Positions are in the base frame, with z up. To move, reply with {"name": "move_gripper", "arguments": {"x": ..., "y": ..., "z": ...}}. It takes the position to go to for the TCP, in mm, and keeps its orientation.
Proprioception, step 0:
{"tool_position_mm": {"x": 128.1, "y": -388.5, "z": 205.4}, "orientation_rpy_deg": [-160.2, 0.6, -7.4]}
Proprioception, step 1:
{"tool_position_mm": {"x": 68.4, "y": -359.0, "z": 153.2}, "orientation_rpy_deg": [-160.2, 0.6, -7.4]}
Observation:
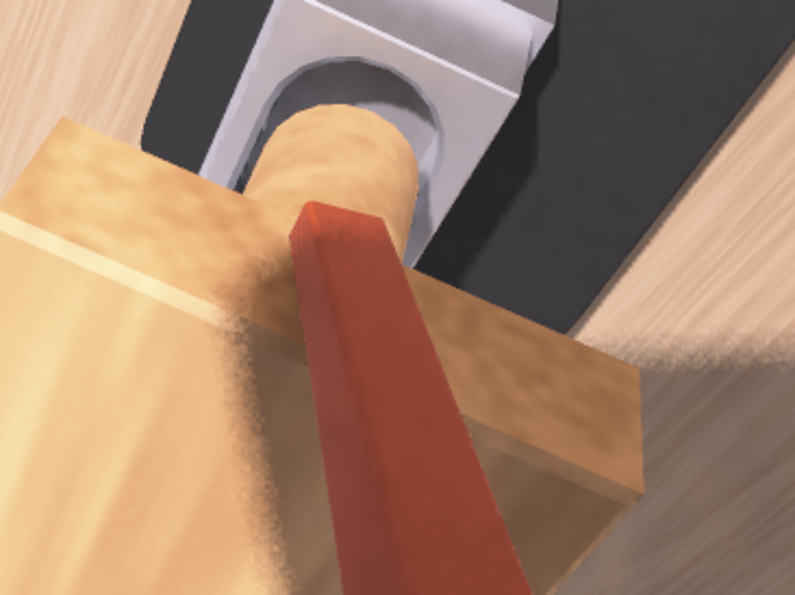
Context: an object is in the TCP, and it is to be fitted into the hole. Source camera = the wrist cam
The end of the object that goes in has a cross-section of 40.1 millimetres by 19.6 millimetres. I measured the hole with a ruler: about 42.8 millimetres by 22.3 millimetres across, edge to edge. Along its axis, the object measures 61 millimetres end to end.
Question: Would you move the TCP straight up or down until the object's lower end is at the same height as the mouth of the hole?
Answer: {"name": "move_gripper", "arguments": {"x": 68.4, "y": -359.0, "z": 144.8}}
